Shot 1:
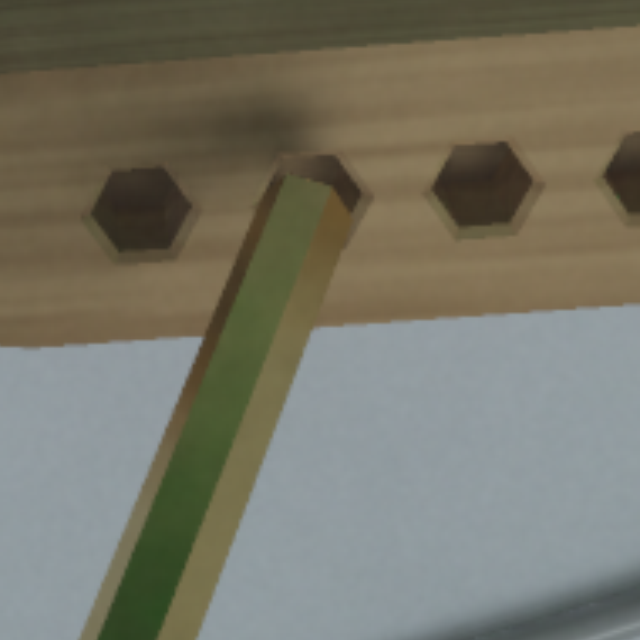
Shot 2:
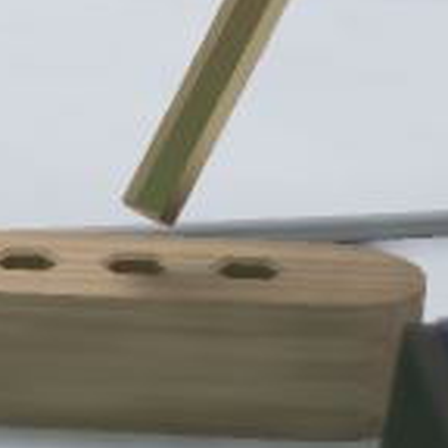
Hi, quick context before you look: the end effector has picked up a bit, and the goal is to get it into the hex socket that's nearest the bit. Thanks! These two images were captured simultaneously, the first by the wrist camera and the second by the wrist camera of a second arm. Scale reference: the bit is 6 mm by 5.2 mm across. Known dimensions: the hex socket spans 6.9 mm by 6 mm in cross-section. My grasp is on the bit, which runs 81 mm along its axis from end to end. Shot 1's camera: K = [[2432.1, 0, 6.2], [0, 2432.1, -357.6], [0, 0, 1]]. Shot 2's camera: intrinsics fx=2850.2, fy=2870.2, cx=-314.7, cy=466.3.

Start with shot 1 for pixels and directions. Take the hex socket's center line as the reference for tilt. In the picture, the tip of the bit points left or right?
right

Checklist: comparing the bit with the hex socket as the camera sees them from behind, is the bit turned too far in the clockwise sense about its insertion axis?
Yes

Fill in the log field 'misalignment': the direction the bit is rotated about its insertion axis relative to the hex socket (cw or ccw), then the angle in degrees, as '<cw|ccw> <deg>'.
cw 7.5

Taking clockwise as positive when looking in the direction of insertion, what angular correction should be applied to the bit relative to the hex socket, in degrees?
-7.5°

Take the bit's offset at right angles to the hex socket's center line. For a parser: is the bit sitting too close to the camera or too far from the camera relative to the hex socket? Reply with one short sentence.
It is too close to the camera.

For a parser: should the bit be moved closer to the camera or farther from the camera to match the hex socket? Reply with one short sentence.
It should be moved farther from the camera.

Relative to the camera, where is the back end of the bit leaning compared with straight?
Away from the camera

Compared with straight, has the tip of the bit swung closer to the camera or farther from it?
closer

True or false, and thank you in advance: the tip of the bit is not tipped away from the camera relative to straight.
True
